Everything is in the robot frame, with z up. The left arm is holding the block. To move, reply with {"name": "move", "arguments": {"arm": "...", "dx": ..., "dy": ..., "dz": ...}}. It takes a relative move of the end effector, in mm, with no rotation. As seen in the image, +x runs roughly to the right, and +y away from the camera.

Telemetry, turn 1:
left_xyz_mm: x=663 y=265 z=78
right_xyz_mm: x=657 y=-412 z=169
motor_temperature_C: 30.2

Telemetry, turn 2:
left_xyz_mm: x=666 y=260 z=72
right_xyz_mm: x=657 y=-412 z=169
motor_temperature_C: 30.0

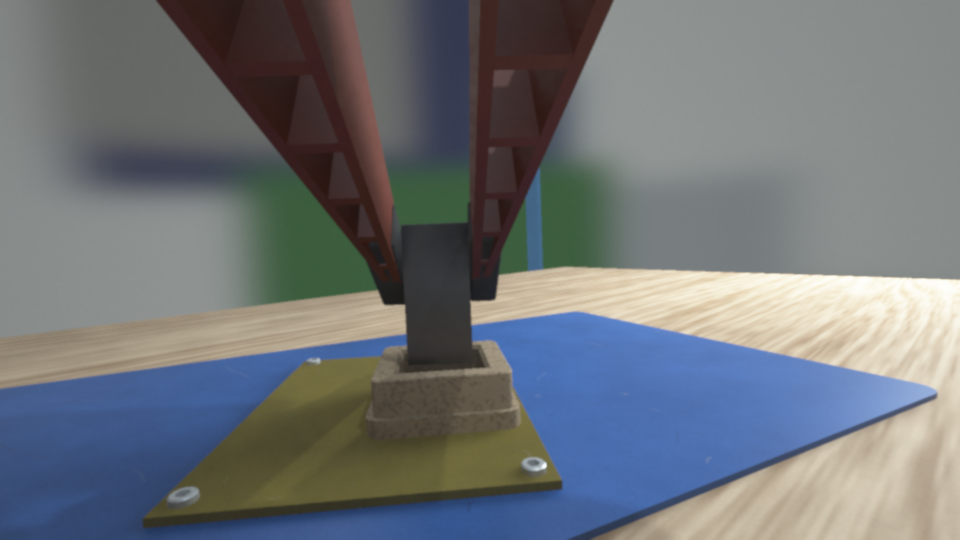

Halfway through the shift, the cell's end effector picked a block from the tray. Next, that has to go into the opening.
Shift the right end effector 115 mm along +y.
{"name": "move", "arguments": {"arm": "right", "dx": 0, "dy": 115, "dz": 0}}
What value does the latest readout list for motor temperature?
30.0 C
